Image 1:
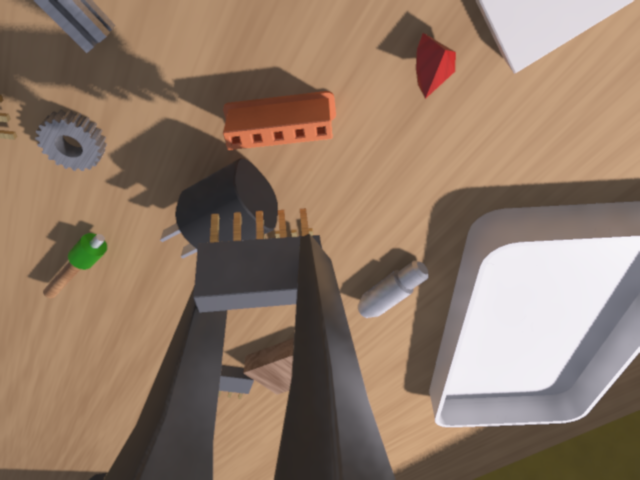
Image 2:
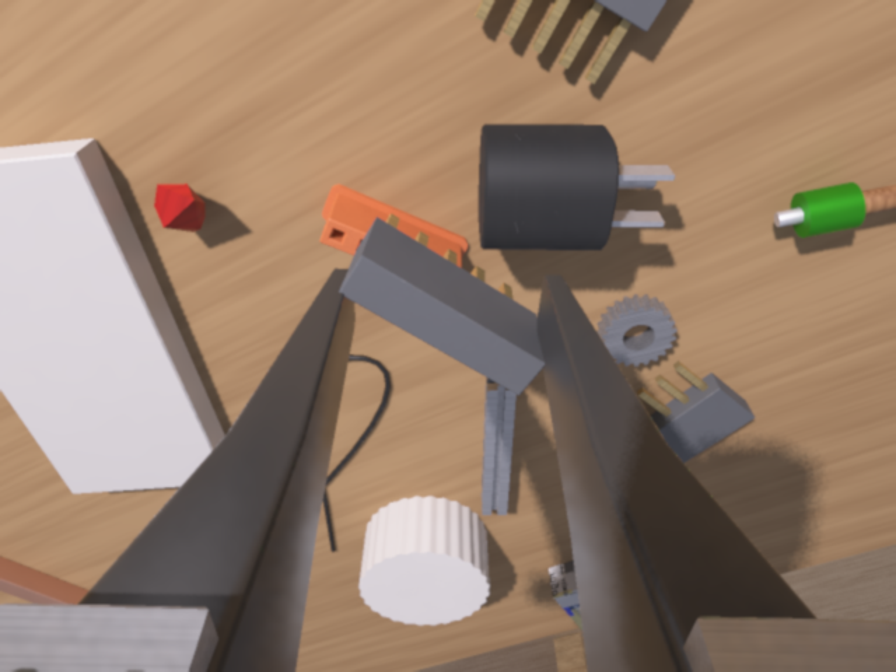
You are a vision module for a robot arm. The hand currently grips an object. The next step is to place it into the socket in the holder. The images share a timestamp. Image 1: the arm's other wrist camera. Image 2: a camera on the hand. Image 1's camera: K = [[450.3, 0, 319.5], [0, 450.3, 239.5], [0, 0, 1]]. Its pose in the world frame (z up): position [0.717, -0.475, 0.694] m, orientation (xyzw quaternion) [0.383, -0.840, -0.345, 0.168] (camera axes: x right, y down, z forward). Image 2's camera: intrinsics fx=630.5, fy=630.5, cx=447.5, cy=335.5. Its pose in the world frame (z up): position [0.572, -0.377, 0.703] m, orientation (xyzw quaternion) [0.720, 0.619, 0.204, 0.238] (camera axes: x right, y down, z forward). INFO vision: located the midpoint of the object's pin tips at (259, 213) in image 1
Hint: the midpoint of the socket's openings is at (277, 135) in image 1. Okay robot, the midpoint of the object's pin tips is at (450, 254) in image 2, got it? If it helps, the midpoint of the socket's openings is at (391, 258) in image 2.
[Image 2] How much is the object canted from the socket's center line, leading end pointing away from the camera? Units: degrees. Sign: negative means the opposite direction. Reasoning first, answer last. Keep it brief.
Leading end at (450, 254)
30 mm back along its center line: (446, 311)
If it were straight, that would be at (450, 327)
The difference has a component of 14.9 px closer to the camera
At about 4.09 px/mm, that's 14.9 / 4.09 = 3.6 mm
Its rear end leans asin(3.6 / 30) = 7° that way, so its leading end points farther from the camera
=> 7

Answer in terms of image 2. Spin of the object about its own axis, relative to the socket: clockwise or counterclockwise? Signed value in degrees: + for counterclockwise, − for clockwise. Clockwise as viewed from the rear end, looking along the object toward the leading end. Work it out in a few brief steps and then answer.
Across its leading end, its midline runs from (388, 217) to (508, 290)
Matched to the socket, that would run from (384, 224) to (513, 283)
So it's rolled about 7° clockwise
=> -7

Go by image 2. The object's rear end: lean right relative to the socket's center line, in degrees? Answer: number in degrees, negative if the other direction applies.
-2

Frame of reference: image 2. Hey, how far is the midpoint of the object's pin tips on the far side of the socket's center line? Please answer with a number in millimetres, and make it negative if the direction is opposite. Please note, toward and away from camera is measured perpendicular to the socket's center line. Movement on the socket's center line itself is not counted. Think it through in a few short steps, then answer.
Image 2: leading end at (450, 254), socket at (391, 258)
Image 1: leading end at (259, 213), socket at (277, 135)
Let g be the gap along the axis, d the offset away from image 2's camera, and s the offset to the right in image 2
s ≈ 15.0 mm
In image 2 it looks -3.0 mm out along the axis: 0.5 g + 0.86 d - 0.07 s = -3.0
In image 1 it looks 28.4 mm out along the axis: 0.53 g - 0.7 d + 0.48 s = 28.4
Solving: g = 20.9 mm, d = -14.4 mm
=> -14.4

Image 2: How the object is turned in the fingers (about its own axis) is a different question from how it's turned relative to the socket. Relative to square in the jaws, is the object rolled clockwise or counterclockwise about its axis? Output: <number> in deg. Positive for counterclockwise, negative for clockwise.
-31
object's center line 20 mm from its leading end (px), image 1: (260, 256)
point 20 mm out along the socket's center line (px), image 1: (274, 168)
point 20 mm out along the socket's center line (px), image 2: (386, 297)
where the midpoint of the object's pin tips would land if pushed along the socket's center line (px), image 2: (450, 216)
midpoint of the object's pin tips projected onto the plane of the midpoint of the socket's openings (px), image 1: (263, 178)

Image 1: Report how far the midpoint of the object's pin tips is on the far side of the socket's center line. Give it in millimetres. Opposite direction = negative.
20.4

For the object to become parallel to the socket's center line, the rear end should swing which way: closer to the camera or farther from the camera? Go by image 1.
closer

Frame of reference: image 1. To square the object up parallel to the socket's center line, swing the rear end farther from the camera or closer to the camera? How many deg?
4° closer
